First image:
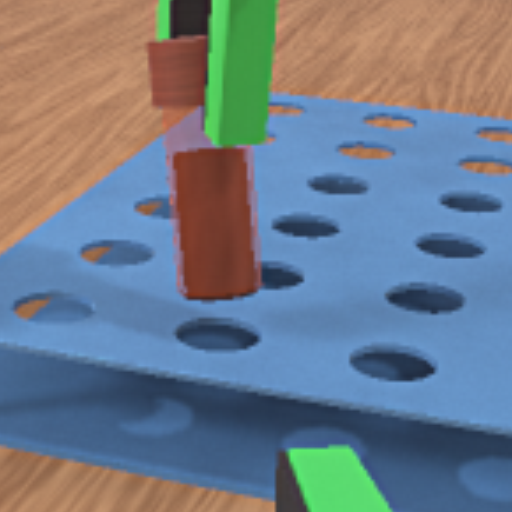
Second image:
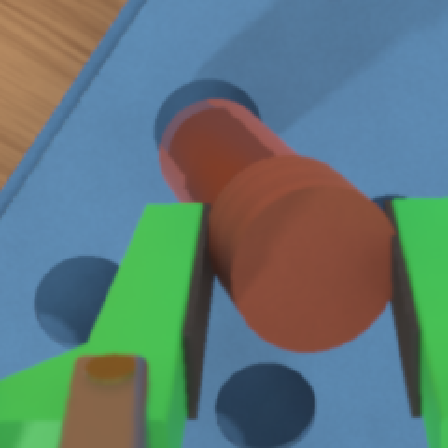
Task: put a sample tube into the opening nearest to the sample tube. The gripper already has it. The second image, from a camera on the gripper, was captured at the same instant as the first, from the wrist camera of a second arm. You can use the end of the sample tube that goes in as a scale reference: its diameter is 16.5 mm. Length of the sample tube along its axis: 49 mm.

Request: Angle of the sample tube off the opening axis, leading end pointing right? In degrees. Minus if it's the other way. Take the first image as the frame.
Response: 6.6

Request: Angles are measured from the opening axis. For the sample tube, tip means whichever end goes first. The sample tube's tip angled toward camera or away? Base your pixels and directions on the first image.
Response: toward

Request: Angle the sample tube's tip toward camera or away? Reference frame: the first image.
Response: away

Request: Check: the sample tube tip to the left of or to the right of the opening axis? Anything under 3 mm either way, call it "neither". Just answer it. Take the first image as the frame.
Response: neither
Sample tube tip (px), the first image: (220, 292)
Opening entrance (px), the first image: (218, 334)
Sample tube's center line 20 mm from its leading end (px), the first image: (212, 190)
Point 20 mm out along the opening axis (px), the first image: (222, 238)
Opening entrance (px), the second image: (208, 131)
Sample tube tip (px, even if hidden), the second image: (211, 150)
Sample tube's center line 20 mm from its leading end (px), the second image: (246, 190)
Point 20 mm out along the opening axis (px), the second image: (215, 177)
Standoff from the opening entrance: 8.8 mm
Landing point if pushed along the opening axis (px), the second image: (208, 131)
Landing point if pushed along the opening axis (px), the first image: (218, 334)
